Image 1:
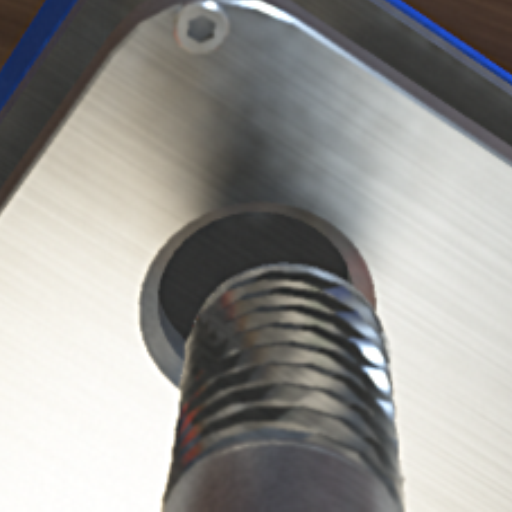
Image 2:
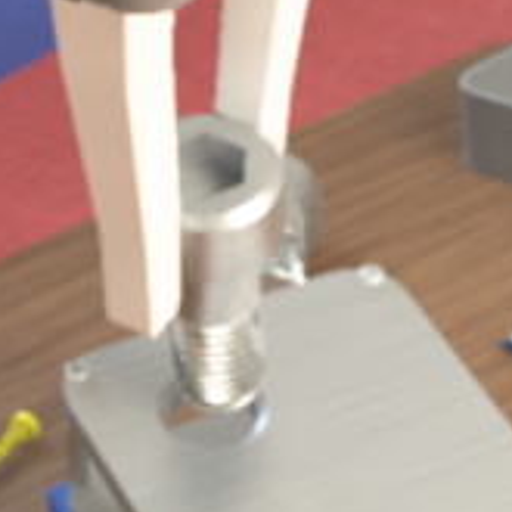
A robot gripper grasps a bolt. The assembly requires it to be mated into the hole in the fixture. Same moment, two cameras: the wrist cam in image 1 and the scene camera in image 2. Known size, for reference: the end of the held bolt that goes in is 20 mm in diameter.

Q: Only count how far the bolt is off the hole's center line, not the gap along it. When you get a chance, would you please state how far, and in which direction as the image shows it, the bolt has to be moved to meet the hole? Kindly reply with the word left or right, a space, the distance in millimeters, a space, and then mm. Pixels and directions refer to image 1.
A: left 2 mm

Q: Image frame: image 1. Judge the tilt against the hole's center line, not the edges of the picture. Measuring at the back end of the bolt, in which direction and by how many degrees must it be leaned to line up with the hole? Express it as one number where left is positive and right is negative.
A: -7°

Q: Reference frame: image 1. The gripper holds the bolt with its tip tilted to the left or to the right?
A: The tip is tilted to the right.
